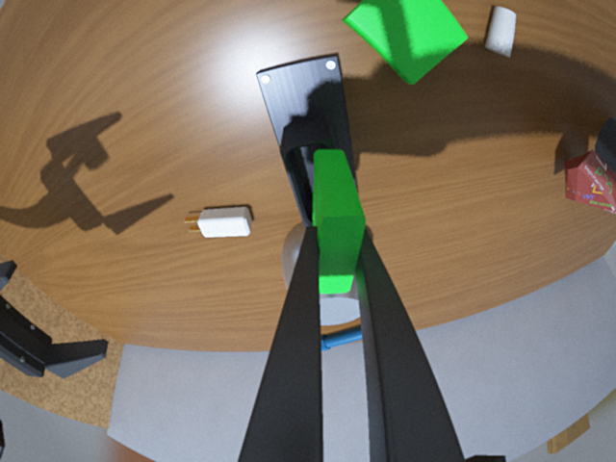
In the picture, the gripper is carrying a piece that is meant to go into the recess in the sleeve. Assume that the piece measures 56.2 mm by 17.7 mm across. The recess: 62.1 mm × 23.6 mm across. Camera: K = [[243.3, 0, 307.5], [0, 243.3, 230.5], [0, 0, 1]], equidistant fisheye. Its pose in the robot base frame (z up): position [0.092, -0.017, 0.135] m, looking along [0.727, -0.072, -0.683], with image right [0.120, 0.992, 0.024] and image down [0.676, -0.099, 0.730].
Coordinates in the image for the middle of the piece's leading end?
(327, 189)

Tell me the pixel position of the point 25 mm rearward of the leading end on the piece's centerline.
(331, 215)

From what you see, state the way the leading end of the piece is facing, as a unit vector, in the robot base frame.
[0.04, -0.01, -1.00]

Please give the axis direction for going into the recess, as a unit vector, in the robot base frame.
[0.00, 0.00, -1.00]

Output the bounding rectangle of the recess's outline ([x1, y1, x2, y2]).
[289, 146, 339, 224]

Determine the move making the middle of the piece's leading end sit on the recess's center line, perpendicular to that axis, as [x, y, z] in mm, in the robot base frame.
[0.6, -6.7, 0.0]

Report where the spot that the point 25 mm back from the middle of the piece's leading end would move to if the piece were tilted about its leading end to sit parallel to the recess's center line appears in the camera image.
(331, 216)

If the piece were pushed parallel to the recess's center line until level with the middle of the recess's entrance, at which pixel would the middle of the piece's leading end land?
(327, 188)

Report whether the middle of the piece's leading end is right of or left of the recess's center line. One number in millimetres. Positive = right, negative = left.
7

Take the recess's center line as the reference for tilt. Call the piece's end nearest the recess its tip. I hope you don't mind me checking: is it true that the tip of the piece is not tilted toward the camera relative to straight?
Yes

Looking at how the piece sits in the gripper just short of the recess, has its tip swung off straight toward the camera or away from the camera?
Its tip has swung 2° away from the camera.

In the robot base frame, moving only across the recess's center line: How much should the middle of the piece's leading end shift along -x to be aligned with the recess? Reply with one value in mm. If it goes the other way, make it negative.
-1

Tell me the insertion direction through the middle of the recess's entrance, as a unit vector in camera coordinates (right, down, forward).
[-0.02, -0.73, 0.68]

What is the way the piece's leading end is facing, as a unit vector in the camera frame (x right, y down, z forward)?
[-0.03, -0.70, 0.71]

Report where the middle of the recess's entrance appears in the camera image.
(316, 190)

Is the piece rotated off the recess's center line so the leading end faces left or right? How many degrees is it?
1° left

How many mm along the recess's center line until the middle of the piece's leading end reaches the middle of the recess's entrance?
1 mm

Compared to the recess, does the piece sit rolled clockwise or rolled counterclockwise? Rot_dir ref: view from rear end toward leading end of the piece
clockwise
